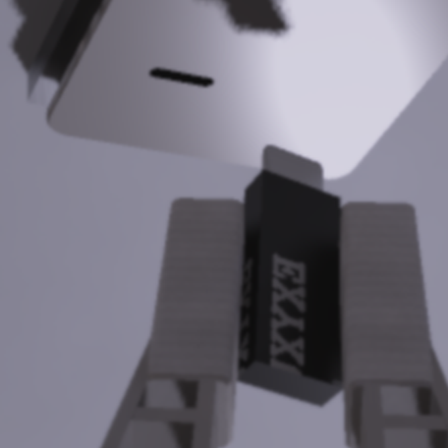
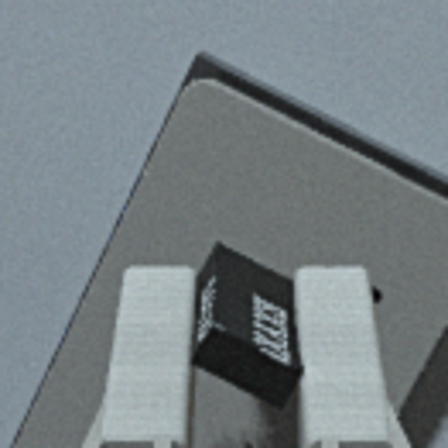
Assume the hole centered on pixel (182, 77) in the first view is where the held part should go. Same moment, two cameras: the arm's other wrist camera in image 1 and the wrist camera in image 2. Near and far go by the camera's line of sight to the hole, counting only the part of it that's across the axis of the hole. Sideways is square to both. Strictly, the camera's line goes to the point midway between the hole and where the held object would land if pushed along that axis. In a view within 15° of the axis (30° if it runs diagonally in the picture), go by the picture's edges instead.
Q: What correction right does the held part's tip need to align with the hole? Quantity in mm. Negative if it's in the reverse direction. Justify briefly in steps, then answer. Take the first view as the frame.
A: Leading end at (293, 157), hole at (182, 77)
Gap along the axis ≈ 11.5 mm
Pushed straight in, it lands at (281, 92)
Its miss has a component of 96.2 px right
Scale that way ≈ 6.97 px/mm
Offset = 96.2 / 6.97 = 13.8 mm
Answer: -13.8

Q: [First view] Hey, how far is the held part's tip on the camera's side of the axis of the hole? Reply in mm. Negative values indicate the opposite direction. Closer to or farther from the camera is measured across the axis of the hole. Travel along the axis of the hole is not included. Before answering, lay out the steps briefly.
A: The first view: leading end at (293, 157), hole at (182, 77)
The second view: leading end at (246, 261), hole at (352, 284)
Let g be the gap along the axis, d the offset away from the first view's camera, and s the offset to the right in the first view
s ≈ 13.8 mm
In the first view it looks 12.8 mm out along the axis: 0.78 g + 0.63 d - 0.03 s = 12.8
In the second view it looks 0.8 mm out along the axis: 0.3 g - 0.92 d + 0.27 s = 0.8
Solving: g = 11.4 mm, d = 6.9 mm
Answer: -6.9

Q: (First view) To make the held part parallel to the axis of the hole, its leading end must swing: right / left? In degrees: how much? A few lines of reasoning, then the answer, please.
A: Leading end at (293, 157)
30 mm back along its center line: (289, 349)
If it were straight, that would be at (328, 355)
The difference has a component of 37.9 px left
At about 8.16 px/mm, that's 37.9 / 8.16 = 4.6 mm
Its back end leans asin(4.6 / 30) = 9° that way, so its leading end points right
Answer: left, 9°

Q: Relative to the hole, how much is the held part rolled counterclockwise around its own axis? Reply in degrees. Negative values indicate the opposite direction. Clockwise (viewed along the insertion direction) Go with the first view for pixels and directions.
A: -3

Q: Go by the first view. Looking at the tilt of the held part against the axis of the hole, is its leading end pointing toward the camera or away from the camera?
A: away

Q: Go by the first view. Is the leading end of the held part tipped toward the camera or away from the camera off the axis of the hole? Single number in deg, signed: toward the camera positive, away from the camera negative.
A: -5

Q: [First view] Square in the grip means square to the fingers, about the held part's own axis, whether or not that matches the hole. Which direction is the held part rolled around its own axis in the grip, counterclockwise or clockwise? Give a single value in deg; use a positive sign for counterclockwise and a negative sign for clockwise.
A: -29
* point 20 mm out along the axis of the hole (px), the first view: (195, 196)
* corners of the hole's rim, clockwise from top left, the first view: (153, 66), (216, 78), (210, 88), (147, 76)
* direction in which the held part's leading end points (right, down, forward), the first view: [0.04, -0.70, 0.71]
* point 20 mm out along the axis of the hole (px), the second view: (341, 327)
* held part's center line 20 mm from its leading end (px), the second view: (246, 316)
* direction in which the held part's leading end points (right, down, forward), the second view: [0.00, -0.22, 0.98]
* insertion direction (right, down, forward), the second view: [0.16, -0.14, 0.98]
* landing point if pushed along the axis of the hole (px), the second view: (258, 240)
